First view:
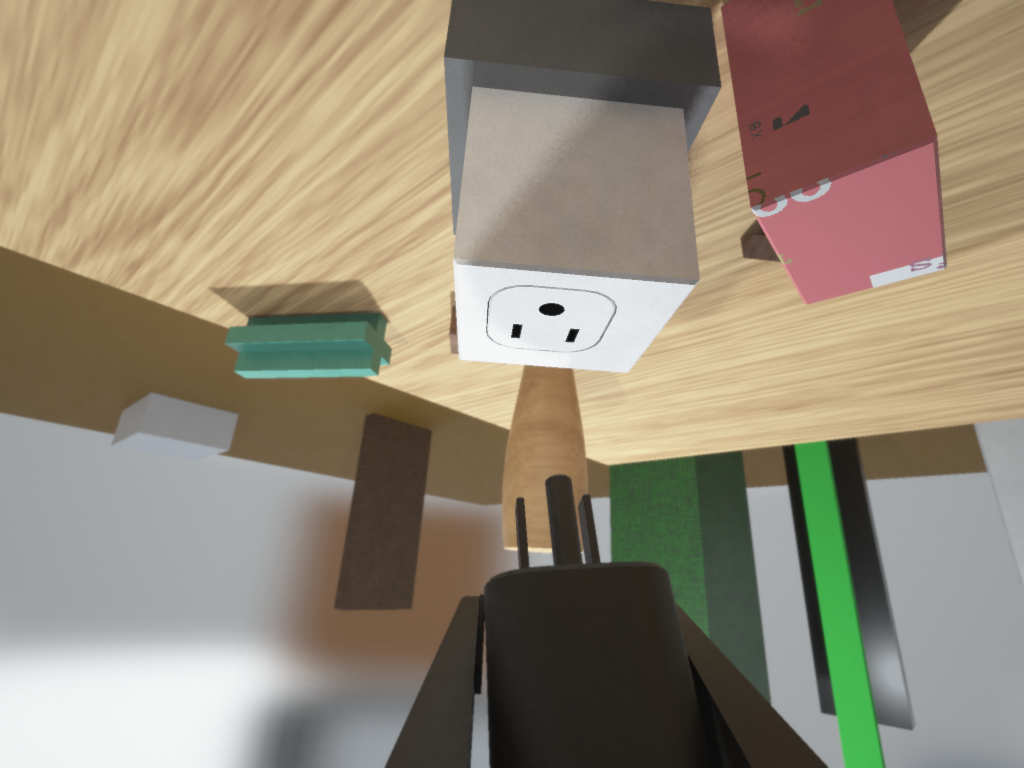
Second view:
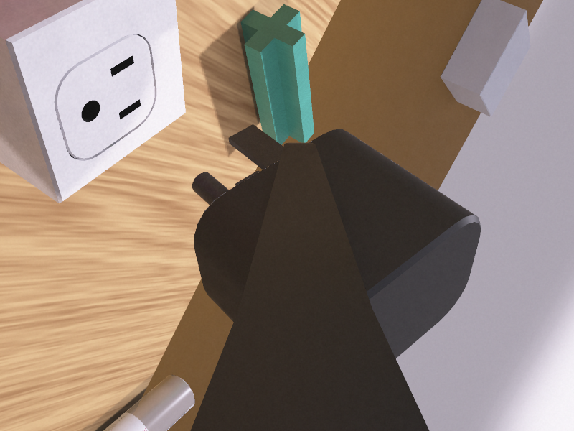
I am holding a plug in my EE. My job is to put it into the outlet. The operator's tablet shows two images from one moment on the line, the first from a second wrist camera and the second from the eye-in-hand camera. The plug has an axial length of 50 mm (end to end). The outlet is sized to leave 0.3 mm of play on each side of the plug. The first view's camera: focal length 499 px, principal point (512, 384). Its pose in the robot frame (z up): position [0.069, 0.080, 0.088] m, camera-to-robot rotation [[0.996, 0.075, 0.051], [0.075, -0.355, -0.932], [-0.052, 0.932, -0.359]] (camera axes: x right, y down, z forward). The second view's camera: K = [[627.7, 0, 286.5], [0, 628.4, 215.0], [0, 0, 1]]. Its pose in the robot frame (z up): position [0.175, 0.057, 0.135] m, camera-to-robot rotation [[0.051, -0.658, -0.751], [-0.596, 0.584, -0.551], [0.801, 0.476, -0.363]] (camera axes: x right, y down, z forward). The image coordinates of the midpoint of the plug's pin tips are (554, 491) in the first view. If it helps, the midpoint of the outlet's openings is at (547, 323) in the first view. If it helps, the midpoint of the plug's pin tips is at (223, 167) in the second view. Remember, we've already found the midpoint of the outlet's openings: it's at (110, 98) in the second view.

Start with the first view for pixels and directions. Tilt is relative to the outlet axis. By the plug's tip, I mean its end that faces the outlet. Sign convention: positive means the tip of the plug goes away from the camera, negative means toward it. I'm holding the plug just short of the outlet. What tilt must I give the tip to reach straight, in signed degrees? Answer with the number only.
-12.3
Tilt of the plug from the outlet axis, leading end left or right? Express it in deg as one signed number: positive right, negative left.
-7.3
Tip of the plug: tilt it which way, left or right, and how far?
7.3° to the right
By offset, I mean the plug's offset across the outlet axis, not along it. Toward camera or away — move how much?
1.8 mm away from the camera.
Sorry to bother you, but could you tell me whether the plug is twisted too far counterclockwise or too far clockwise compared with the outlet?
Counterclockwise
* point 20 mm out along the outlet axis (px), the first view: (545, 410)
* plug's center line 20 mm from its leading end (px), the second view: (285, 219)
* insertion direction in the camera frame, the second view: [-0.80, -0.48, 0.36]
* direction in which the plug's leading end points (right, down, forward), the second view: [-0.65, -0.53, 0.55]
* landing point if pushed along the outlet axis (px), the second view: (101, 96)
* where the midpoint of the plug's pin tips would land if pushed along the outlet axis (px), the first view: (558, 319)
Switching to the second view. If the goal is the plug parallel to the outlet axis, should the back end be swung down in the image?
no
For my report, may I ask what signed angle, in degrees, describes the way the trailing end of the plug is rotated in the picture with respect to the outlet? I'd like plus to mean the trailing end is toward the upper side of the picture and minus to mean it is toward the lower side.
-7.0°
